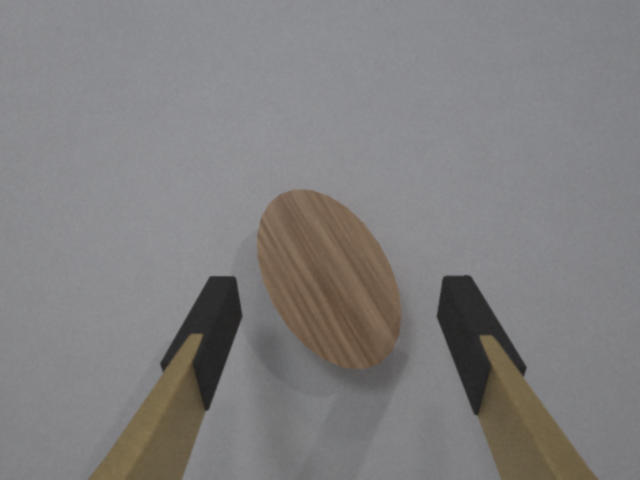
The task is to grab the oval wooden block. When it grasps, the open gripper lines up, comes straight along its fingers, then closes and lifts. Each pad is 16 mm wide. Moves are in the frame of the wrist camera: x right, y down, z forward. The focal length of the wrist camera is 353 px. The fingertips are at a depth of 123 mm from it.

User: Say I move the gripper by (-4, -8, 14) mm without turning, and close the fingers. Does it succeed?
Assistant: Yes

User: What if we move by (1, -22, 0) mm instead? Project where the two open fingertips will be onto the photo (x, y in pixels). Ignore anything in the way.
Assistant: (242, 235) and (441, 233)

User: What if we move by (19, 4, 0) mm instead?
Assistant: (293, 309) and (493, 310)

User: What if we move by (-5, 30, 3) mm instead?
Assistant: (228, 379) and (421, 382)
